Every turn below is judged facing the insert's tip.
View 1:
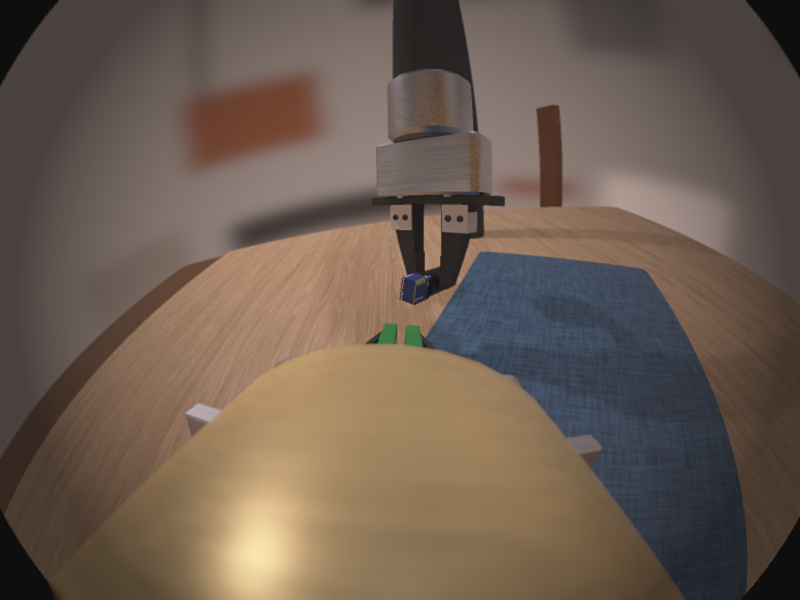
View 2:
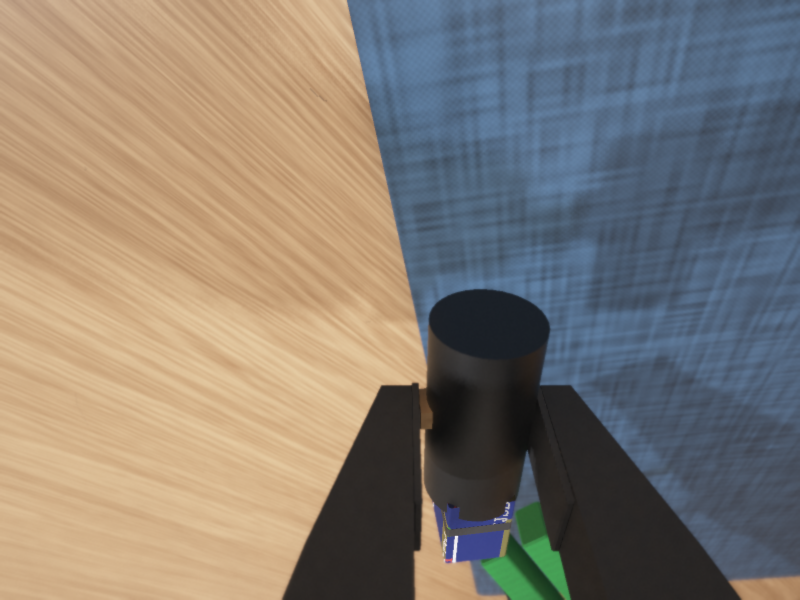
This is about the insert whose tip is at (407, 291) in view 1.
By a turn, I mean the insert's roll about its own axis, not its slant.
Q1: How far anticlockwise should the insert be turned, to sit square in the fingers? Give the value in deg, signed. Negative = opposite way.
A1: 7
